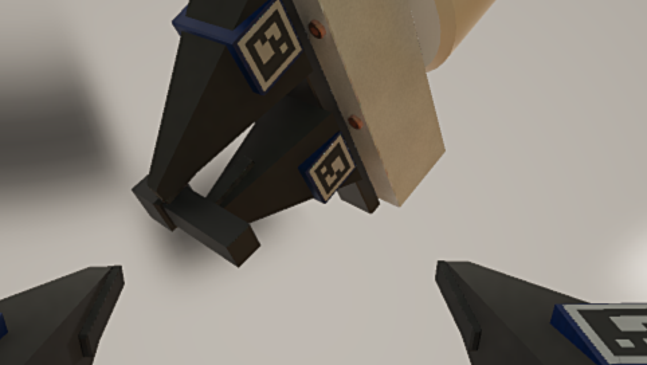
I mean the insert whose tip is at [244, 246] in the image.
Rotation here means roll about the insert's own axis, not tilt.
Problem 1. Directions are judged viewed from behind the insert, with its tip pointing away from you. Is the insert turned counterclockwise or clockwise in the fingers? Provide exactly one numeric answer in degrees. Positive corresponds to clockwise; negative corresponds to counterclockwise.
-8
